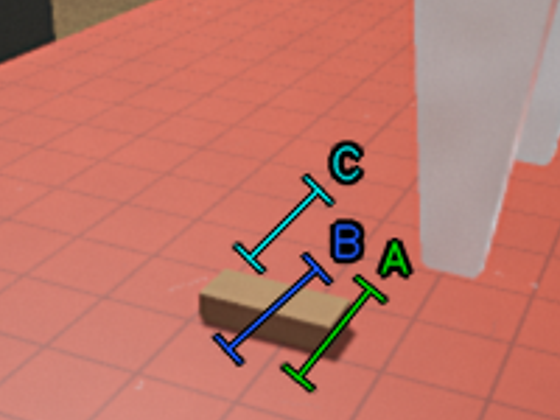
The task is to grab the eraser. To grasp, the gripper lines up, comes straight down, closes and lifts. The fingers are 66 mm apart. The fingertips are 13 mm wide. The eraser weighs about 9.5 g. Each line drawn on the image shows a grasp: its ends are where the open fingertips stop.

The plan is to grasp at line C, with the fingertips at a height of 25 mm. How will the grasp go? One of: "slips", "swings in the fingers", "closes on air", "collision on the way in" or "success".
closes on air
